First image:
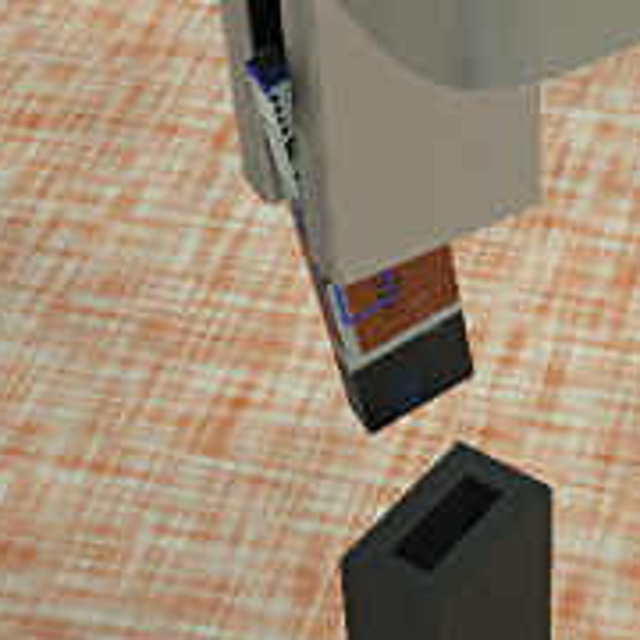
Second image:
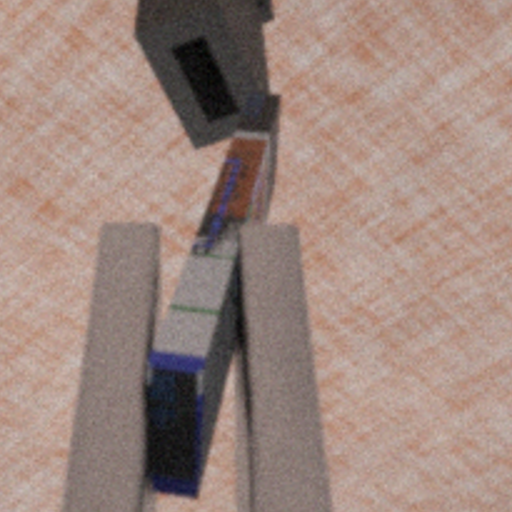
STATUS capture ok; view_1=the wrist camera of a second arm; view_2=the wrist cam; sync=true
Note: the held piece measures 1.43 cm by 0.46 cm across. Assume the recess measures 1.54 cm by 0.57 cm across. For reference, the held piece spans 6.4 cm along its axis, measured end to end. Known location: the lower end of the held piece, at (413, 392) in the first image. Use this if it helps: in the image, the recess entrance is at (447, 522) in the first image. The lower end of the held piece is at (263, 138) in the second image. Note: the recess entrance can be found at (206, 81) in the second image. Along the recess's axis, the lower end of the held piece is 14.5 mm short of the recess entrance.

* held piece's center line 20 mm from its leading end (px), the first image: (390, 301)
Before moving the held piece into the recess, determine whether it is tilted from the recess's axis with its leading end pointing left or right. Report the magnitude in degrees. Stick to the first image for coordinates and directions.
right, 5°
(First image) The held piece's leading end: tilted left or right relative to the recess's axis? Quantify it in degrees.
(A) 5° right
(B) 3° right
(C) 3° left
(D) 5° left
A
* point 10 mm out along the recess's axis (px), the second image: (206, 116)
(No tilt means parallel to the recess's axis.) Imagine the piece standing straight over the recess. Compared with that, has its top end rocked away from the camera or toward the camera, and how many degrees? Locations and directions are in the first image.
Toward the camera, 15 degrees.
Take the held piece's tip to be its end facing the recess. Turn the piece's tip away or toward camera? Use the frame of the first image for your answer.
toward
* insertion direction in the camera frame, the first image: [-0.02, 0.69, 0.72]
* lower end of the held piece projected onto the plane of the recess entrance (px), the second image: (258, 84)
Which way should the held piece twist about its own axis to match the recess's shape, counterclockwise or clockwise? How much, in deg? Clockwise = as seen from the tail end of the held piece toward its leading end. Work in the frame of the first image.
counterclockwise, 24°
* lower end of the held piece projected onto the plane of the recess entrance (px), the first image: (417, 477)
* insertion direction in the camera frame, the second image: [-0.01, -0.60, 0.80]
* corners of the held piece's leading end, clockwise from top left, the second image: (250, 90), (281, 93), (275, 183), (245, 180)
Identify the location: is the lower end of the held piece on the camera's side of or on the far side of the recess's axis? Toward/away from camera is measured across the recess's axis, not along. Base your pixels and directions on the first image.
far side
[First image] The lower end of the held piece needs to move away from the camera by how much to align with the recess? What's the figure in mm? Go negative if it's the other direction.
-7.6
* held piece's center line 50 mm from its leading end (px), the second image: (203, 336)
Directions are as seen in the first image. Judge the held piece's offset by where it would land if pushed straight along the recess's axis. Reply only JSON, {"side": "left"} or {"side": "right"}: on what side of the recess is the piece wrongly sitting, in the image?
{"side": "left"}
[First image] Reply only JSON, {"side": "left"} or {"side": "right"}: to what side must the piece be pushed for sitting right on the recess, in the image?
{"side": "right"}
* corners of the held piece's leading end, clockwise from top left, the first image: (350, 409), (455, 348), (475, 376), (370, 437)
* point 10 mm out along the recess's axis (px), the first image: (445, 465)
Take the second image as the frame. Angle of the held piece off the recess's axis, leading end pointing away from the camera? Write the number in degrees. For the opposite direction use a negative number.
13
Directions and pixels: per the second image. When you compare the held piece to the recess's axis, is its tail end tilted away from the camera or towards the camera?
towards
